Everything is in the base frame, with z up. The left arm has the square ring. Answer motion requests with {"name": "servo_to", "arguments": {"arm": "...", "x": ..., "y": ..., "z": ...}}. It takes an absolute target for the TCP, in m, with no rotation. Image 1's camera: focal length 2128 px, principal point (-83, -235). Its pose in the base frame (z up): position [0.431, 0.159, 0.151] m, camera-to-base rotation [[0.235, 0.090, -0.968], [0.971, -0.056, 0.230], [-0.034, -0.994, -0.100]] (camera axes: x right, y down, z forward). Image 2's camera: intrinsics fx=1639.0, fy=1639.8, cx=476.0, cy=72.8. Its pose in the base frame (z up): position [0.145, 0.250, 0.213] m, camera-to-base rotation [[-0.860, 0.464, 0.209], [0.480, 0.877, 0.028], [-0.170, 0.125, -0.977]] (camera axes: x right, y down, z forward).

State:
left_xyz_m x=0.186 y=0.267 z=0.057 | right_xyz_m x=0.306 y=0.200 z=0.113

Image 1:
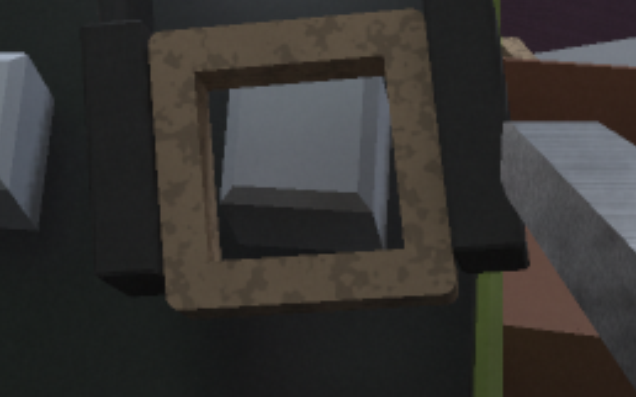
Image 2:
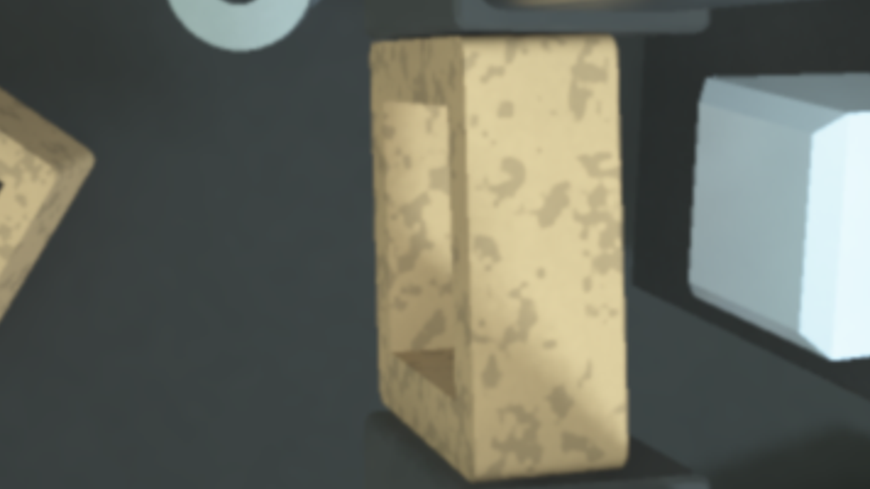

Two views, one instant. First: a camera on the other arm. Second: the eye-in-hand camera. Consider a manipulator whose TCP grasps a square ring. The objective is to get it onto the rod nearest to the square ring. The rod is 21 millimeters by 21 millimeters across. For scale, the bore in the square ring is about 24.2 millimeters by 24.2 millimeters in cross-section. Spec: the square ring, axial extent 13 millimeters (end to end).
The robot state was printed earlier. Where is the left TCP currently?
x=0.186 y=0.267 z=0.057
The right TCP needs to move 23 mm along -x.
{"name": "servo_to", "arguments": {"arm": "right", "x": 0.283, "y": 0.200, "z": 0.113}}
